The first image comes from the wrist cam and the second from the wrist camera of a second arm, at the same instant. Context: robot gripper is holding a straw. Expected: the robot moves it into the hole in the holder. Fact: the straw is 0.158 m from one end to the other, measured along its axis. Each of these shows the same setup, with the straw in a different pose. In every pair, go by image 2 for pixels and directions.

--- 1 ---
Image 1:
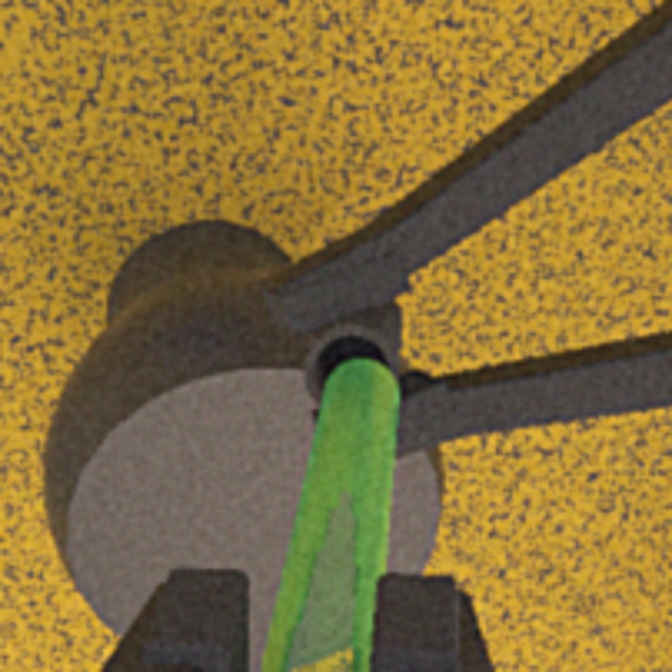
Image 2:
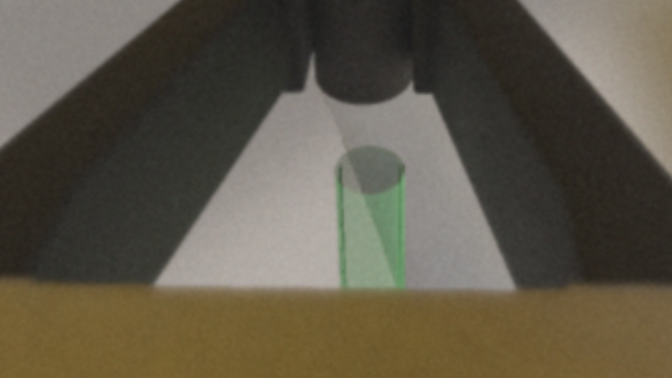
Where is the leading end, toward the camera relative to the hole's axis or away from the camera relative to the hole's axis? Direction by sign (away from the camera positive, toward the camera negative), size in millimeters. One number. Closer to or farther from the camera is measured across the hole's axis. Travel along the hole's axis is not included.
-2.1
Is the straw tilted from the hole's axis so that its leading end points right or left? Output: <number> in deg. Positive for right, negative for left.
0
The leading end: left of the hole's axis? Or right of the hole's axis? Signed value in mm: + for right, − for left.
0.5
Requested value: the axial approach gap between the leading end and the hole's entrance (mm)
17.9 mm

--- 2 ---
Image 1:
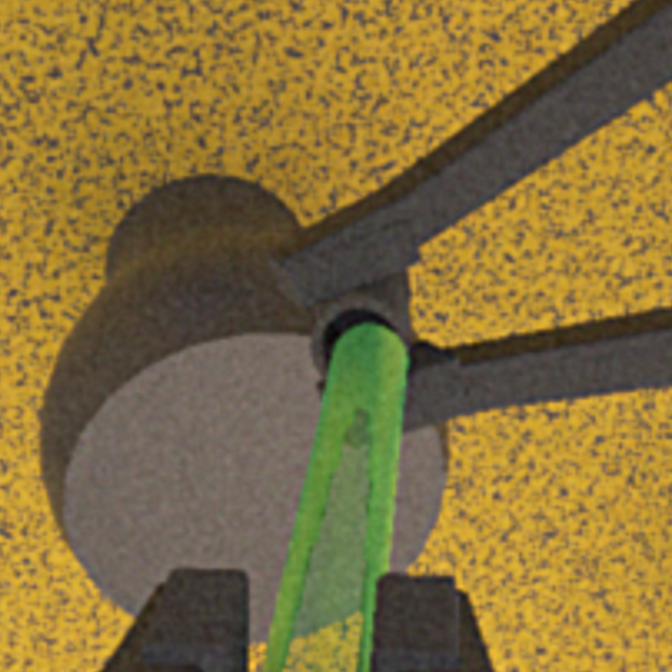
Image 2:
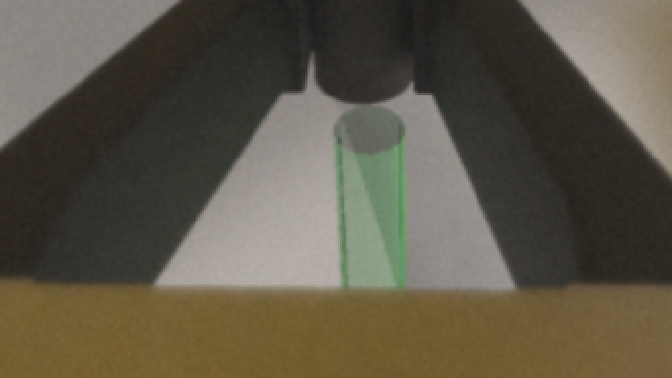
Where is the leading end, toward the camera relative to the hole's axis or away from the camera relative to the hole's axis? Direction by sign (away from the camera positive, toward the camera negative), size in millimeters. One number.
-1.8
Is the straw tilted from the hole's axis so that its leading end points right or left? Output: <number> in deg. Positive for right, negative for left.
0
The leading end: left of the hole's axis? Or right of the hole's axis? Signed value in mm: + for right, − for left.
0.6
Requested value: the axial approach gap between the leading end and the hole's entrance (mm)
9.8 mm

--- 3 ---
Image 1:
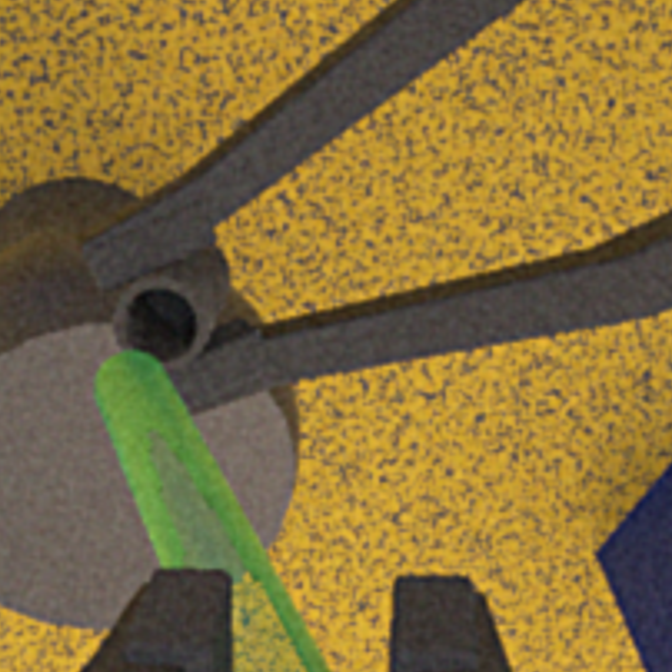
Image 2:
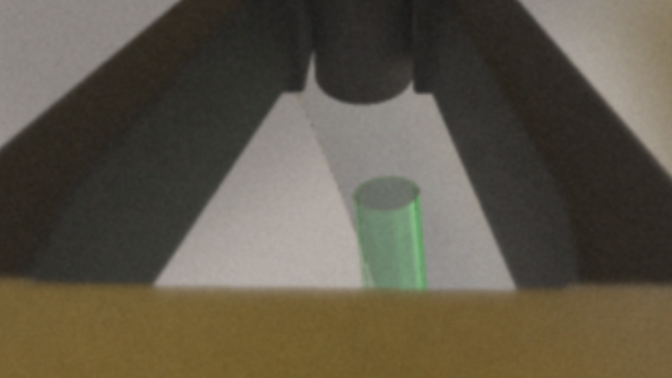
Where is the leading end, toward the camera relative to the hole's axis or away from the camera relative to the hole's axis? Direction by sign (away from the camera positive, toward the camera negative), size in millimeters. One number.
2.3
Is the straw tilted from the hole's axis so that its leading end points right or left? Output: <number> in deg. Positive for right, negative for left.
-4
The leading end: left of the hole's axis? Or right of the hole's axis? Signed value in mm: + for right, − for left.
3.1
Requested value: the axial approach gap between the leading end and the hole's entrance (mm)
27.4 mm
